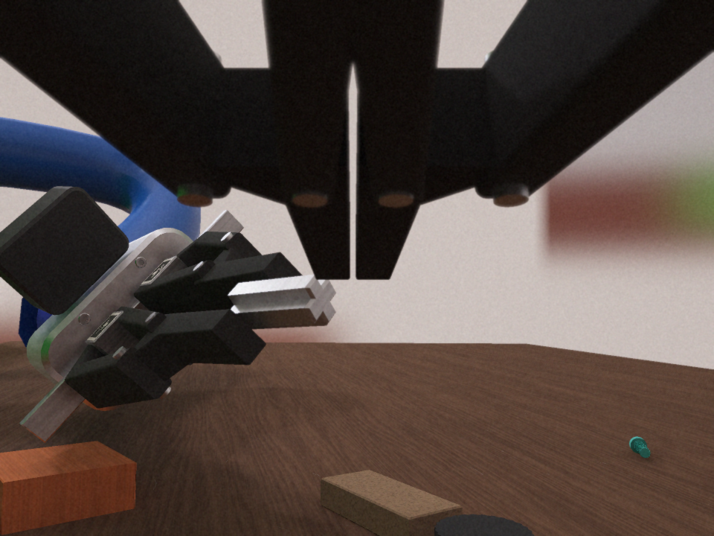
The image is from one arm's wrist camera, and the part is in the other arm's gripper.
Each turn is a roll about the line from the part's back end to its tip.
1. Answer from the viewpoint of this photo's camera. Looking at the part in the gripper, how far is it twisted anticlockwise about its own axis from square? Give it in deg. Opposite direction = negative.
-8
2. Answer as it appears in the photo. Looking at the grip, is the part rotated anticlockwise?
No
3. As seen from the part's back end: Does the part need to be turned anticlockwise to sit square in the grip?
No
